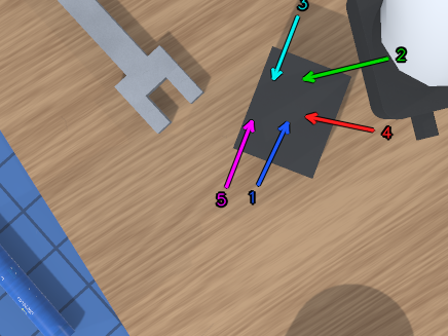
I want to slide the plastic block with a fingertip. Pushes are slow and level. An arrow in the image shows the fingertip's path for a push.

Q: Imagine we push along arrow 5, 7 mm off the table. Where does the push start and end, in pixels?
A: From [226, 186] to [251, 121]

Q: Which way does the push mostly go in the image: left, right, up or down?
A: up

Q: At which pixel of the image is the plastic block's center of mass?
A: [292, 112]

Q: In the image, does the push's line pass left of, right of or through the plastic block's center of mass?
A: Left of it

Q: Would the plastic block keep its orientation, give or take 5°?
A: No.
